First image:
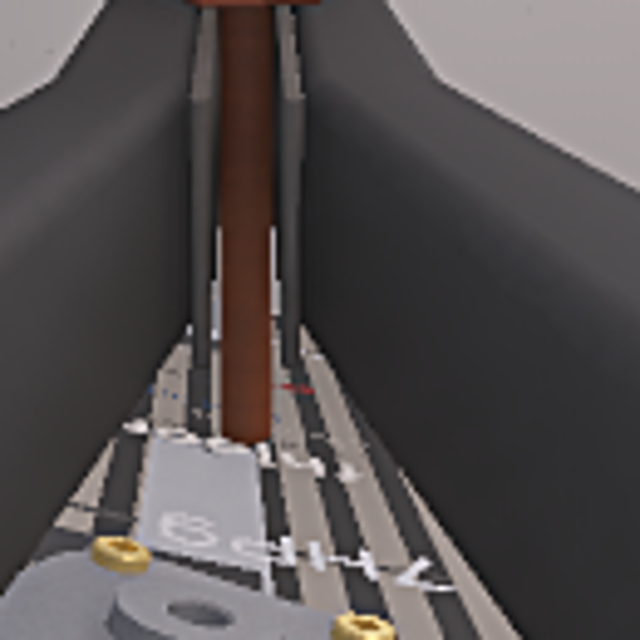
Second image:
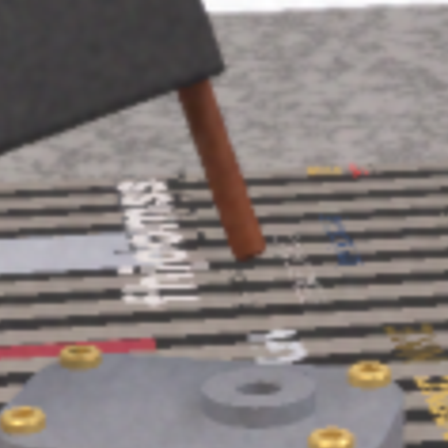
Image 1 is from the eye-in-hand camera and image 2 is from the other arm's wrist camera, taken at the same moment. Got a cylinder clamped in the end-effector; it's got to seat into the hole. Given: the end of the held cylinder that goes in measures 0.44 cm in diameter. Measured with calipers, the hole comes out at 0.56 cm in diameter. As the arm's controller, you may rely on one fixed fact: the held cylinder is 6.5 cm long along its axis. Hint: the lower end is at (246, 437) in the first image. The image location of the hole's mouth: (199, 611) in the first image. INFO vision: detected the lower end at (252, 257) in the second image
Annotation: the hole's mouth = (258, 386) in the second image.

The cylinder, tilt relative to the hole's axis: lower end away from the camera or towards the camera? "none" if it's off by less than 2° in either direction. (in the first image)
Away
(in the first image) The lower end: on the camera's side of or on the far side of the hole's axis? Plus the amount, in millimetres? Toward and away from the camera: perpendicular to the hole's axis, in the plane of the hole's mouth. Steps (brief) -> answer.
The first image: lower end at (246, 437), hole at (199, 611)
The second image: lower end at (252, 257), hole at (258, 386)
Let g be the gap along the axis, d the offset away from the first image's camera, and s the offset to the right in the first image
s ≈ 0.0 mm
In the first image it looks 15.8 mm out along the axis: 0.93 g + 0.37 d = 15.8
In the second image it looks -0.5 mm across the axis (right is positive): 1.0 d + 0.02 s = -0.5
Solving: g = 17.2 mm, d = -0.5 mm
So: Camera's side, 0.5 mm
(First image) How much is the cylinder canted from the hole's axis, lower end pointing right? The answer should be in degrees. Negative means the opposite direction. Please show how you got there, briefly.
Lower end at (246, 437)
30 mm back along its center line: (246, 111)
If it were straight, that would be at (329, 102)
The difference has a component of 75.3 px left
At about 12.4 px/mm, that's 75.3 / 12.4 = 6.1 mm
Its top leans asin(6.1 / 30) = 12° that way, so its lower end points right
So: 12
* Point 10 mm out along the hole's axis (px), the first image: (226, 511)
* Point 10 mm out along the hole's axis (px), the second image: (257, 312)
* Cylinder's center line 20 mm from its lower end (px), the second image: (198, 103)
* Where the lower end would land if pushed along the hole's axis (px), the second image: (254, 387)
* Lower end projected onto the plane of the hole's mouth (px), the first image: (199, 614)
